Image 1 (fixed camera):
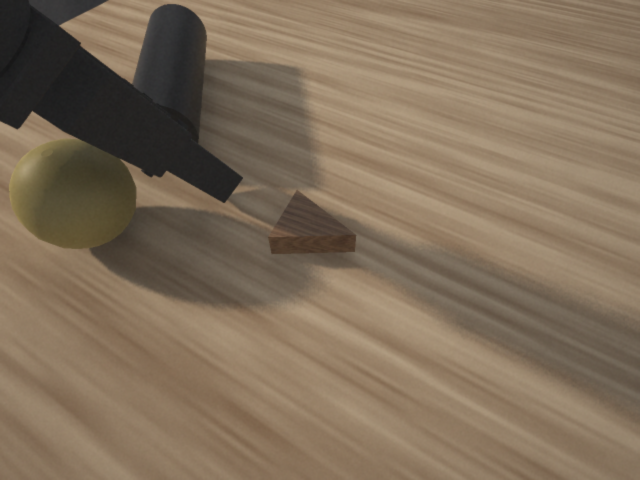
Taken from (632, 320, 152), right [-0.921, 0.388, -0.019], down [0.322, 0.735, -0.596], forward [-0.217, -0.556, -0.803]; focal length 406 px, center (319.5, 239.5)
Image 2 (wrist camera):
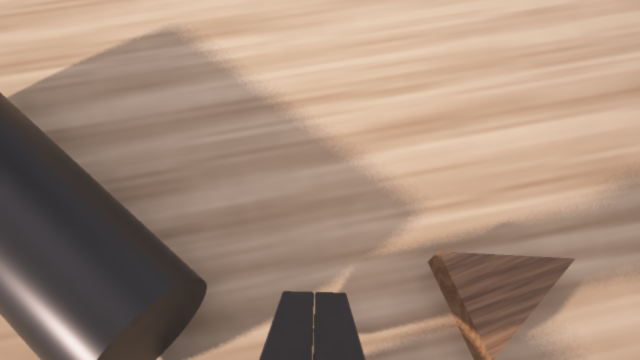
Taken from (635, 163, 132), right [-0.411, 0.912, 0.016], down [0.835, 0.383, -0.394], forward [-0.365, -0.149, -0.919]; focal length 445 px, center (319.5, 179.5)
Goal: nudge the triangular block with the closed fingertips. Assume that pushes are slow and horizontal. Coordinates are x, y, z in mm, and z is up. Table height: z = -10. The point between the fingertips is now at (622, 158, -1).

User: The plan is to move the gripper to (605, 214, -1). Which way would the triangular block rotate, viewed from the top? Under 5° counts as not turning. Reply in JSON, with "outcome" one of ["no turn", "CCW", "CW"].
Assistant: {"outcome": "CCW"}
